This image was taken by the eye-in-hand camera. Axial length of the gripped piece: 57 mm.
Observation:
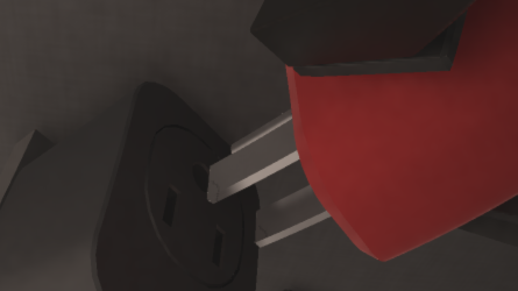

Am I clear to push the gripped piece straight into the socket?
Yes. It's lined up and straight, so guide it straight in.
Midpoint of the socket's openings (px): (200, 202)
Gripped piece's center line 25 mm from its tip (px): (371, 106)
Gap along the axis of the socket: 8 mm
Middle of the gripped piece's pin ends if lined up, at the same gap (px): (235, 184)
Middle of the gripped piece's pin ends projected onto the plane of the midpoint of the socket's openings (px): (200, 201)
